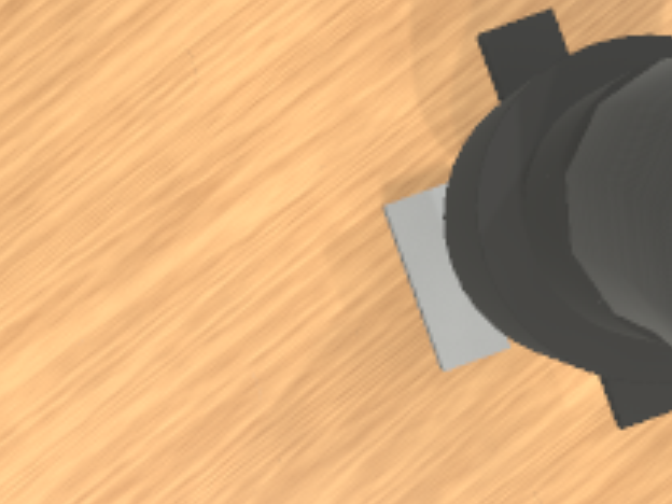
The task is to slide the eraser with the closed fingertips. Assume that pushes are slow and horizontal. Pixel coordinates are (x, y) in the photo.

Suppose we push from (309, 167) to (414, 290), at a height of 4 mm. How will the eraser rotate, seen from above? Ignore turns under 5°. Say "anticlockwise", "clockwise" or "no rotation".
no rotation
